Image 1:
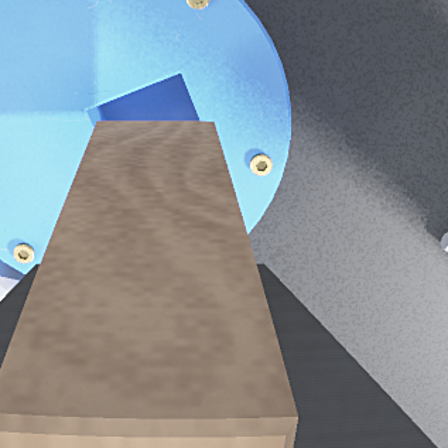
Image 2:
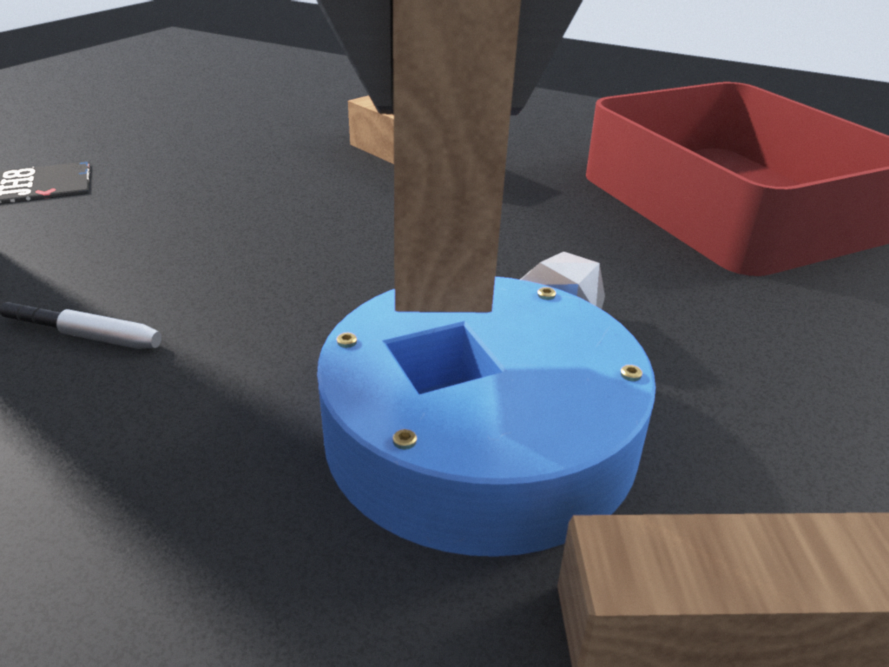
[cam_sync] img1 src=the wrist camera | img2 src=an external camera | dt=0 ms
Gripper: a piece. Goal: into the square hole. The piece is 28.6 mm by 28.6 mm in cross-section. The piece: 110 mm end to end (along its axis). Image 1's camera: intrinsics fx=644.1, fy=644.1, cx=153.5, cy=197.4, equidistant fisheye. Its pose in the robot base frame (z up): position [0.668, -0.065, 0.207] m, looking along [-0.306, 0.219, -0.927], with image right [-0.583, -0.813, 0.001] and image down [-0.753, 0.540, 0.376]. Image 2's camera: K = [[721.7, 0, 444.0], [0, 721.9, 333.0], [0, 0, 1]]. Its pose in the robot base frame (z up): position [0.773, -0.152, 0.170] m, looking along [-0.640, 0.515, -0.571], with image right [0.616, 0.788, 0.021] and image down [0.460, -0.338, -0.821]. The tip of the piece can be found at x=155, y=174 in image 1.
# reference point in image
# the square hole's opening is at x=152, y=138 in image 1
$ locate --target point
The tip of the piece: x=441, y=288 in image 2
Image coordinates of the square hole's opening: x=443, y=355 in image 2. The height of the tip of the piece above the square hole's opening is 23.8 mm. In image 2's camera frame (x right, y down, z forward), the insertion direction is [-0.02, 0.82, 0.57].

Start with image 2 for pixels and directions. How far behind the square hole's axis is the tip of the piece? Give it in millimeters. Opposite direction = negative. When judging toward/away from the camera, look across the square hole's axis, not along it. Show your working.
Image 2: tip at x=441, y=288, square hole at x=443, y=355
Image 1: tip at x=155, y=174, square hole at x=152, y=138
Let g be the gap along the axis, d the offset away from image 2's camera, and s the offset to the right in image 2
s ≈ -0.9 mm
In image 2 it looks 20.6 mm out along the axis: 0.8 g + 0.6 d = 20.6
In image 1 it looks 9.2 mm out along the axis: 0.29 g + 0.96 d - 0.04 s = 9.2
Solving: g = 24.0 mm, d = 2.3 mm
Answer: 2.3
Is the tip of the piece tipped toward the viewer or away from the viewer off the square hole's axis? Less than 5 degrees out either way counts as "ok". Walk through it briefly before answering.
If it were straight, the piece would be seen about 59° from end-on
It's seen about 58° from end-on
Its back end leans 59 - 58 = 1° toward the viewer, so its tip points away from the viewer
Answer: ok
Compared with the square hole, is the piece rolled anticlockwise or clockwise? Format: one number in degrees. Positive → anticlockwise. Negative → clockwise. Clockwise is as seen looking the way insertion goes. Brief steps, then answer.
Across its tip, its midline runs from x=399, y=288 to x=483, y=289
Matched to the square hole, that would run from x=402, y=297 to x=479, y=280
So it's rolled about 22° clockwise
Answer: -22
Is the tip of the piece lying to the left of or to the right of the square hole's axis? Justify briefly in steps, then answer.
Tip at x=441, y=288, square hole at x=443, y=355
Gap along the axis ≈ 23.8 mm
Pushed straight in, it lands at x=440, y=350
Its miss has a component of 2.9 px to the left
Scale that way ≈ 3.06 px/mm
Offset = 2.9 / 3.06 = 0.9 mm
Answer: left
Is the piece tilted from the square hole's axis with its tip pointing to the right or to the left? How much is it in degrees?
left, 1 degree
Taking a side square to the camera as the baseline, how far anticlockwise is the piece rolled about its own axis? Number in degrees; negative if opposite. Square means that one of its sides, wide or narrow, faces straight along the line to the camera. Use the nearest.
3
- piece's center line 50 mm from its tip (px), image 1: x=151, y=265
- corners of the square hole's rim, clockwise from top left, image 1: x=85, y=111, x=181, y=73, x=217, y=164, x=125, y=199
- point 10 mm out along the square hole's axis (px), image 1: x=152, y=148
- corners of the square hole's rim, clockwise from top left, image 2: x=385, y=341, x=463, y=322, x=503, y=369, x=419, y=392
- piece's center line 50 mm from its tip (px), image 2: x=448, y=131
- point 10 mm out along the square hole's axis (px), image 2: x=443, y=330
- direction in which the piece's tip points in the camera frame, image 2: [-0.04, 0.81, 0.59]
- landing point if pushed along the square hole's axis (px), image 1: x=155, y=146
